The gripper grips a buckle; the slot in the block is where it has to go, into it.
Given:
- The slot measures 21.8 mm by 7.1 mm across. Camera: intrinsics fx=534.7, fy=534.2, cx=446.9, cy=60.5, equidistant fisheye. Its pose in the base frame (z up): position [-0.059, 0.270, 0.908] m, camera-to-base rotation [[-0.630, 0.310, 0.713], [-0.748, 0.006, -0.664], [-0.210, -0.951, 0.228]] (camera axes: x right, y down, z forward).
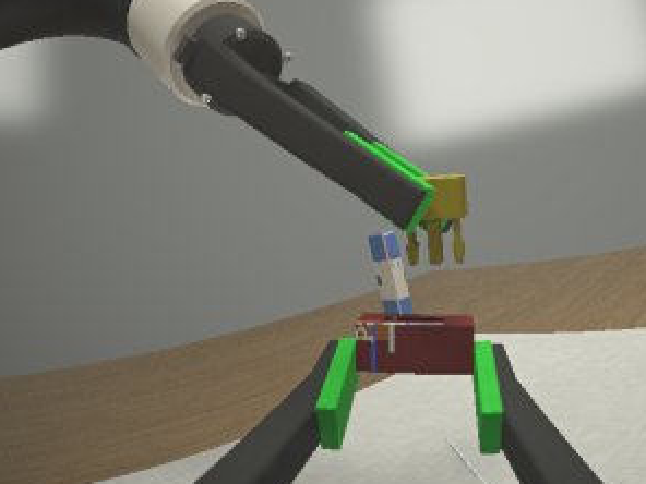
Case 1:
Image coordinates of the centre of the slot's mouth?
[414, 319]
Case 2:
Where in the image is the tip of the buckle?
[436, 263]
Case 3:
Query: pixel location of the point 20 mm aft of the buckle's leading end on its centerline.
[432, 209]
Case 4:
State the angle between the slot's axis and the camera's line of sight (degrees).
77
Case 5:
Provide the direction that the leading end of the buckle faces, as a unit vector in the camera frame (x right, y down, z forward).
[0.07, 0.97, -0.22]
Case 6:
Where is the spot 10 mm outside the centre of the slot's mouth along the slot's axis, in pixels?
[414, 293]
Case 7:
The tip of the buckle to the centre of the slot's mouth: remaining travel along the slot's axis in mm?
21.2 mm
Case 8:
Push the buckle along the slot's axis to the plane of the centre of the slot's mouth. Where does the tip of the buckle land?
[436, 320]
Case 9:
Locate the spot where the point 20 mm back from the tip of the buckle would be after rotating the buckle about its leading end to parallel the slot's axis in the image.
[437, 208]
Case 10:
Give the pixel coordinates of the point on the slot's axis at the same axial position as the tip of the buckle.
[414, 262]
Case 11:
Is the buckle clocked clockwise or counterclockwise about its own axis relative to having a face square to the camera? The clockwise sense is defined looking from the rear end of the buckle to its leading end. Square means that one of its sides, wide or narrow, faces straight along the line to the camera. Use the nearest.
clockwise
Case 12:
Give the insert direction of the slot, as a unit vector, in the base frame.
[0.12, 0.18, -0.98]
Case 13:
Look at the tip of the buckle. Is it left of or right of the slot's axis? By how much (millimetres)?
8.0 mm right
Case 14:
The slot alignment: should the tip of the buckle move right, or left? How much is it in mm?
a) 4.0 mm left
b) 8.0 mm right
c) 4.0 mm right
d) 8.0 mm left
d
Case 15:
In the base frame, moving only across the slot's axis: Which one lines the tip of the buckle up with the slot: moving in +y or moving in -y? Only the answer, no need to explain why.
+y
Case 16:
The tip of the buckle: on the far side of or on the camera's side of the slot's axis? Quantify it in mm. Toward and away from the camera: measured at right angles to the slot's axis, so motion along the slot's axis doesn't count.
Hard to tell from this view: probably between 7.0 mm to the camera's side and 9.0 mm to the far side. A closer look or another angle would help.
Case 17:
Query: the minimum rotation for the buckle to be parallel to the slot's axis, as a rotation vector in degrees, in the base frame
[5, -2, 0]
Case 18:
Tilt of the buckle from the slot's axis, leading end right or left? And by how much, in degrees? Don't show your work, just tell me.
5 deg right
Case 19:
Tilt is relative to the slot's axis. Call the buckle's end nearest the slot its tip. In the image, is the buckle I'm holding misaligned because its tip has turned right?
Yes
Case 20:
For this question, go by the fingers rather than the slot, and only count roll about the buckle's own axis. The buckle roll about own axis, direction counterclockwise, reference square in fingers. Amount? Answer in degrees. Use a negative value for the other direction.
16
